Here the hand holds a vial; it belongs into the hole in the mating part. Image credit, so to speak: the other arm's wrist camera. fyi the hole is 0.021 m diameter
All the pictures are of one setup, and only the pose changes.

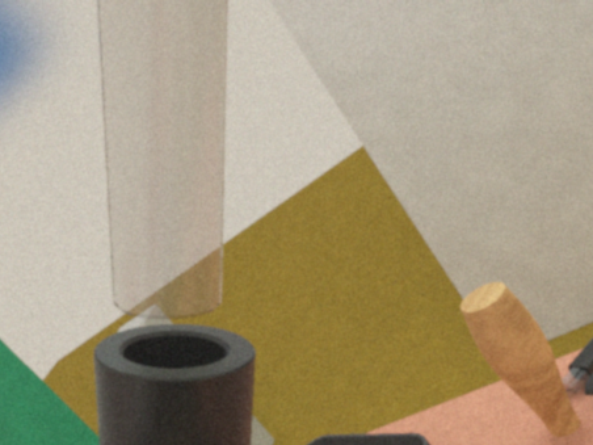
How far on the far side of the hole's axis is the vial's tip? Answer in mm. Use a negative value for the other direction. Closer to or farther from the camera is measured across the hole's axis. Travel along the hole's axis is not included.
-5

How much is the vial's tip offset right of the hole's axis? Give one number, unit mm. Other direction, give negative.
-1
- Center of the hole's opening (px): (174, 348)

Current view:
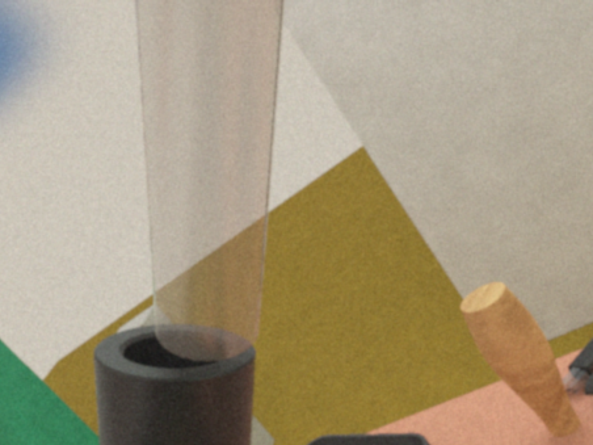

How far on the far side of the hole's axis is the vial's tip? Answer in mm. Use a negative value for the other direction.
-1

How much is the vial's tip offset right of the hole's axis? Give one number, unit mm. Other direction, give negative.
6
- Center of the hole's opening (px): (174, 348)

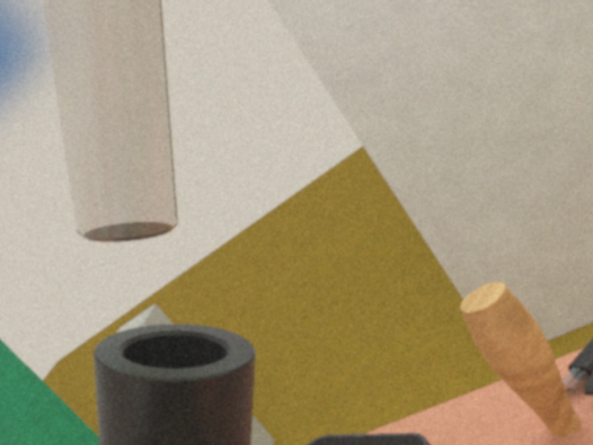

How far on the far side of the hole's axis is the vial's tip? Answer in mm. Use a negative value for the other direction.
9

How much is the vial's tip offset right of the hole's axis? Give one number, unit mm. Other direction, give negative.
-9
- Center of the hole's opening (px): (174, 348)

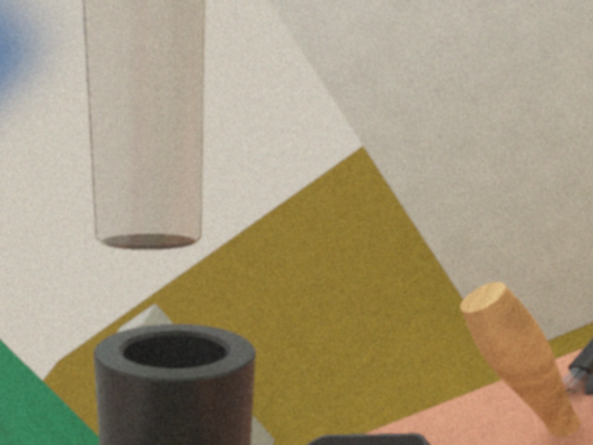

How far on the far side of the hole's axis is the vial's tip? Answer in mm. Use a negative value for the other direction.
2

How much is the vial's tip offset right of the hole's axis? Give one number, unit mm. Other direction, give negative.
-5
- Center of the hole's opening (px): (174, 348)

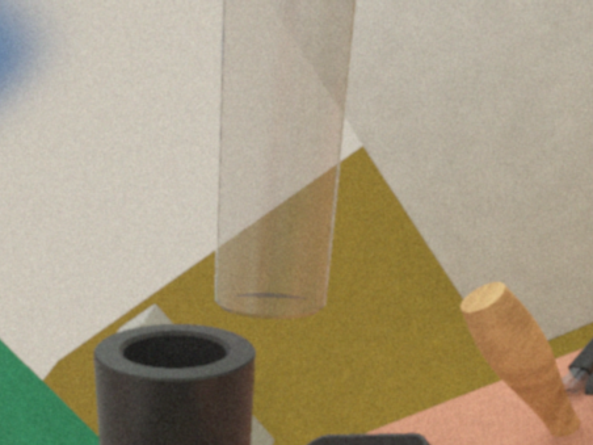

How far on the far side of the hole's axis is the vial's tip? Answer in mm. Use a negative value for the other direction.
-5

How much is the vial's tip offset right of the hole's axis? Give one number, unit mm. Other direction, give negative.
18
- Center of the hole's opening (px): (174, 348)

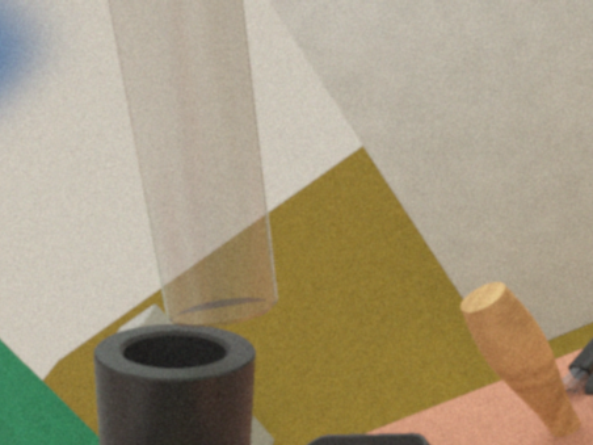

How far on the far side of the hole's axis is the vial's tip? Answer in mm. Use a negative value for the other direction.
-9

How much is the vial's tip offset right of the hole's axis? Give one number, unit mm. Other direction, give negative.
9
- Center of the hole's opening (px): (174, 348)

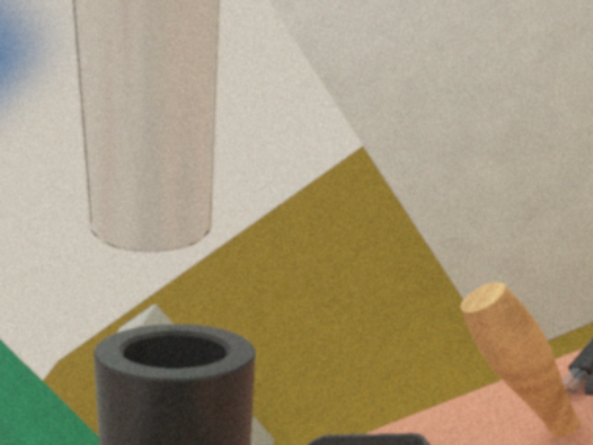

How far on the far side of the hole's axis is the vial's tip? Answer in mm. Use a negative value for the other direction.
-11

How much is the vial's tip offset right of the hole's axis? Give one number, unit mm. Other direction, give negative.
-4
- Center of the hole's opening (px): (174, 348)

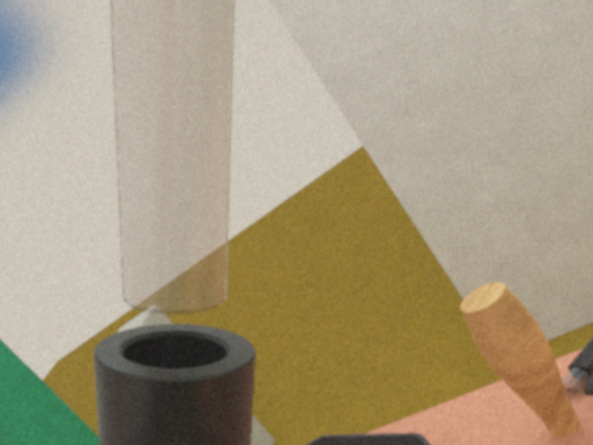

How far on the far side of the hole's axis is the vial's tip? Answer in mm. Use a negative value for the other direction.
0

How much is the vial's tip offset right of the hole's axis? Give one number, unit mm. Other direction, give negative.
0
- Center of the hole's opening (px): (174, 348)
